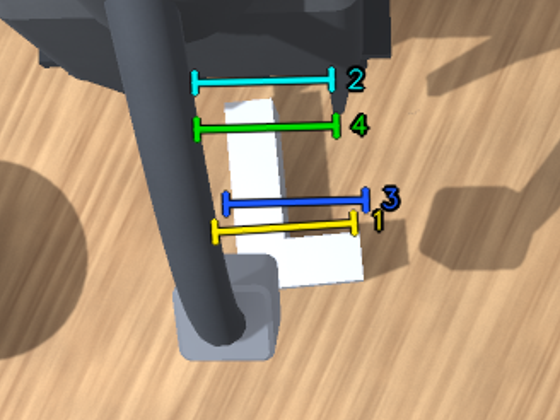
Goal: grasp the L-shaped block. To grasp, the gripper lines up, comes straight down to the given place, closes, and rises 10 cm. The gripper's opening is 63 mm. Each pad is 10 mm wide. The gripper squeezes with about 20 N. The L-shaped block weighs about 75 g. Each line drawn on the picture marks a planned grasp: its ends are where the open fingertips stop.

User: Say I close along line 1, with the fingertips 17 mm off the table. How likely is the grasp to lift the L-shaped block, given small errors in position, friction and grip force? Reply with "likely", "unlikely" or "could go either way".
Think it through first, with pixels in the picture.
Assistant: Open fingertips: (214, 232) and (354, 223)
Way in: clear.
The fingers overlap it by 17 mm from their tips.
Width at the pads: 20 mm
Once gripped, the pads press on it head-on.
Weight: about 75 g
Center of mass: (279, 216), 10 mm horizontally from the middle of where it's gripped
The pads can hold that.
Answer: likely
